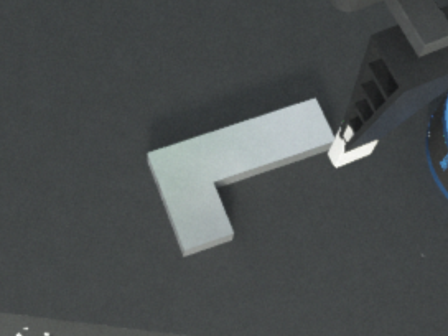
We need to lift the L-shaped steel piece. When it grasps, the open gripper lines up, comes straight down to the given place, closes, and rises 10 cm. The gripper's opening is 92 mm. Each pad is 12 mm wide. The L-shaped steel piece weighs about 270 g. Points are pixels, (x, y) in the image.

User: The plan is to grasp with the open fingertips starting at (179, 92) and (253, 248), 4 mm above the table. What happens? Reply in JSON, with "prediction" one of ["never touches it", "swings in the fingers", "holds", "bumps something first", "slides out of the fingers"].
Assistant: {"prediction": "holds"}
